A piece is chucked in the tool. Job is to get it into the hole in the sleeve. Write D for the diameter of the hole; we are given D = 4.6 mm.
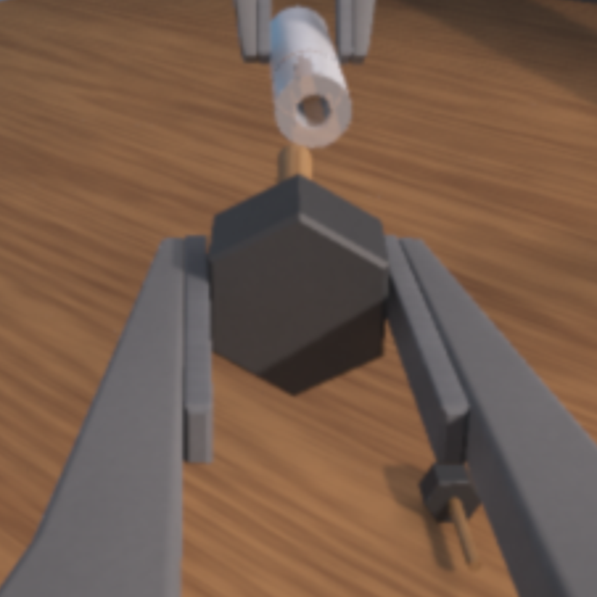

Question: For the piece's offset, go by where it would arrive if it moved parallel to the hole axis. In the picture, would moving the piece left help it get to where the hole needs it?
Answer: No

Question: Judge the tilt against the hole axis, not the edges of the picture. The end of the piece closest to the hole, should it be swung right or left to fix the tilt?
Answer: It should be swung left.

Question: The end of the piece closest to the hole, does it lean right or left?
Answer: It leans right.
